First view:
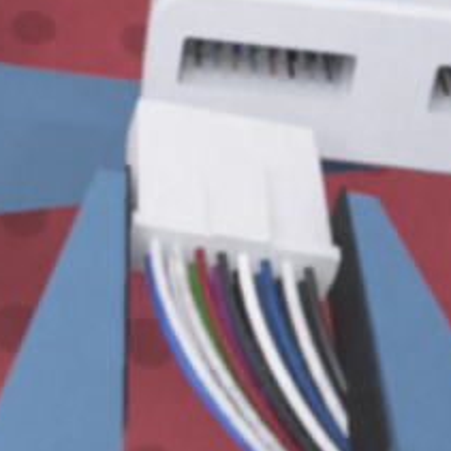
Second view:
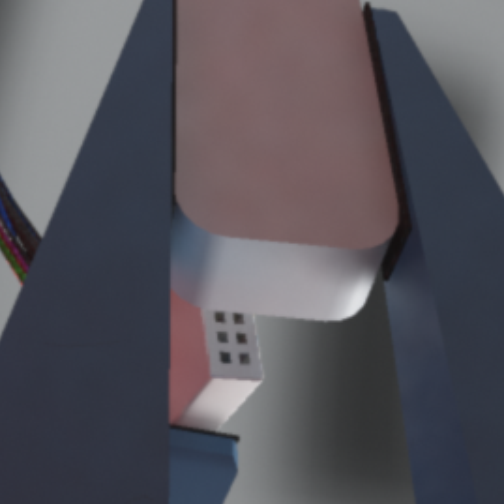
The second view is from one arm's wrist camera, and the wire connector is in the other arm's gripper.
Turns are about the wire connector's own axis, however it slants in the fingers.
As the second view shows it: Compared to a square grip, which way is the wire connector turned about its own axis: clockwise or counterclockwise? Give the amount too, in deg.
counterclockwise, 6.0 degrees
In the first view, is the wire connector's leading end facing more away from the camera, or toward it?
away
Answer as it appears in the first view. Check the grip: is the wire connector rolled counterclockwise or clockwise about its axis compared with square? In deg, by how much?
clockwise, 6.0 degrees
